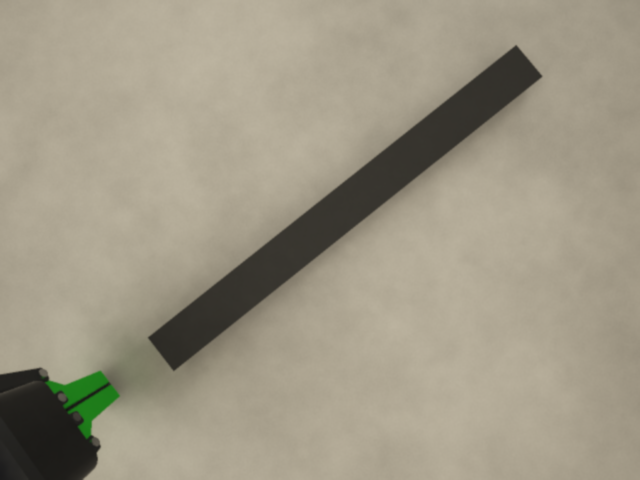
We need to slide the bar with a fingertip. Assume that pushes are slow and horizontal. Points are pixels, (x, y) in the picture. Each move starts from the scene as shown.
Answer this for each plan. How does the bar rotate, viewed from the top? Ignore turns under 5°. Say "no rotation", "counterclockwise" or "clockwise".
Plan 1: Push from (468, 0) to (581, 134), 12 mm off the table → clockwise
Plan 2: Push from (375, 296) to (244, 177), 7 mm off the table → clockwise
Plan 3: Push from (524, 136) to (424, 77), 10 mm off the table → counterclockwise
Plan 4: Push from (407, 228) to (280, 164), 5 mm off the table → counterclockwise
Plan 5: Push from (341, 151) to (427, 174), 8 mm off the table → clockwise
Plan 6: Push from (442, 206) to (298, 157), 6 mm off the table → counterclockwise
